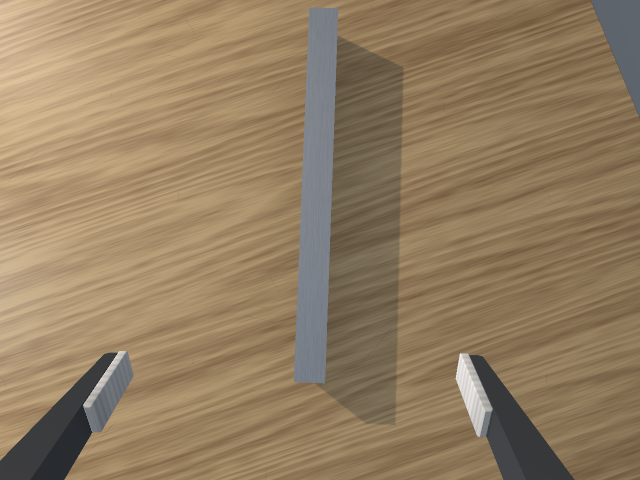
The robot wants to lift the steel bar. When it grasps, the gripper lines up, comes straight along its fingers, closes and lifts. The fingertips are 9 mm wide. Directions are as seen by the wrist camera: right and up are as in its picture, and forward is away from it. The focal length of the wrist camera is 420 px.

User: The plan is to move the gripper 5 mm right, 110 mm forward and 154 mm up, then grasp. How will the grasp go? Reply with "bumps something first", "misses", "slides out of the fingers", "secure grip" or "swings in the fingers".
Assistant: misses

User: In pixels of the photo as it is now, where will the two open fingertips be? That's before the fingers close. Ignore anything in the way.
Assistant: (230, 21) and (399, 19)
